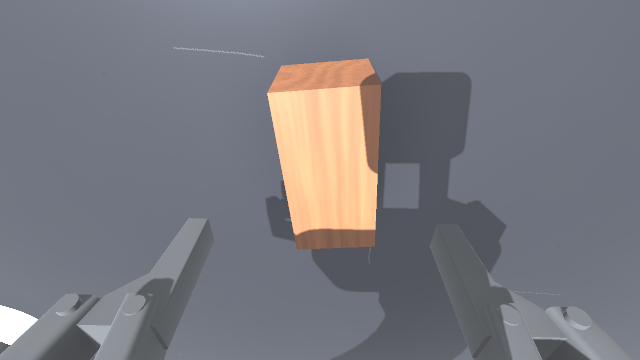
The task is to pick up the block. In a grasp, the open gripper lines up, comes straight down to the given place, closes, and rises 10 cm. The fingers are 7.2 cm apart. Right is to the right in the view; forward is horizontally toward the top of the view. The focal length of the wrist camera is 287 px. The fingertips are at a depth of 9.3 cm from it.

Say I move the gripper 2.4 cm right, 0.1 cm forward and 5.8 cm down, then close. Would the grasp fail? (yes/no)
yes

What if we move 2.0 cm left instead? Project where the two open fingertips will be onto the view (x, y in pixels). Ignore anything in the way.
(151, 229) and (371, 234)

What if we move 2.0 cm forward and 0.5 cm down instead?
(203, 172) and (442, 177)
